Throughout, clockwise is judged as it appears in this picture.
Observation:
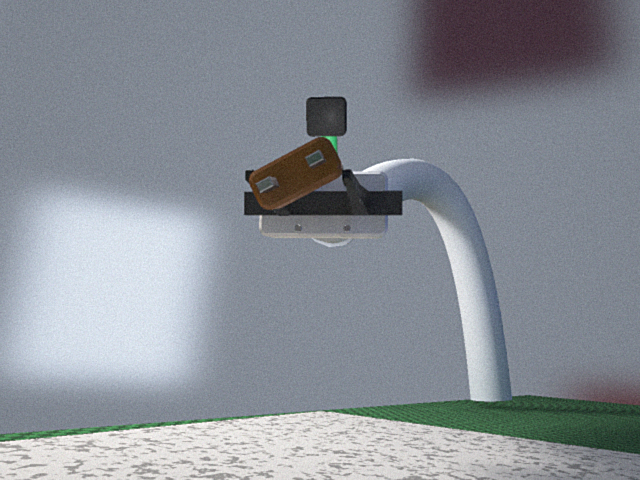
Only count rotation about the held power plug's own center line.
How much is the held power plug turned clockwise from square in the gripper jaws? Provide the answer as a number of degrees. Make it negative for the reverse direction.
-27
